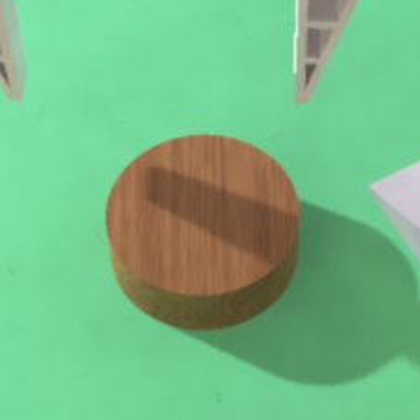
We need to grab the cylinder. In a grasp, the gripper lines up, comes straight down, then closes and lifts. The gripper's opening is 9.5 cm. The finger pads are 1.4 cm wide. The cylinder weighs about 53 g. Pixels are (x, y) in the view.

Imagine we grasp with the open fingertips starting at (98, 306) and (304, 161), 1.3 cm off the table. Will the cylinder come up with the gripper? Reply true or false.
true
